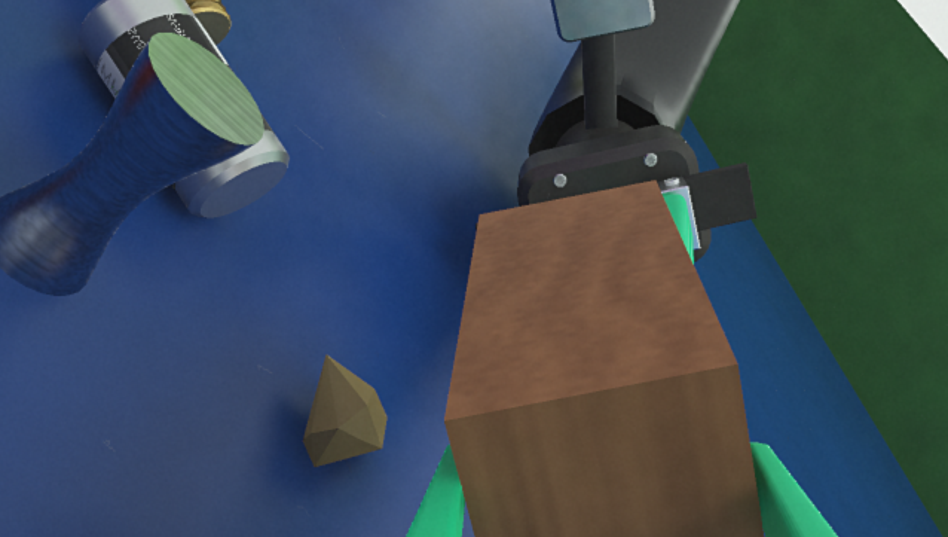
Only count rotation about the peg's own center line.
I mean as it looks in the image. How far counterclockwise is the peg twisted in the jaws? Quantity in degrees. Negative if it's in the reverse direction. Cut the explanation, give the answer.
12

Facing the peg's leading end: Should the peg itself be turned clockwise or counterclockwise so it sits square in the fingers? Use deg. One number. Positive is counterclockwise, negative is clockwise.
12

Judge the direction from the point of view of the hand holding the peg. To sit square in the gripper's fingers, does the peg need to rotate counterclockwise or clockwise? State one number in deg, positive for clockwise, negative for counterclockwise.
12

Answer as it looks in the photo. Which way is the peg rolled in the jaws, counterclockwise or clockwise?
counterclockwise
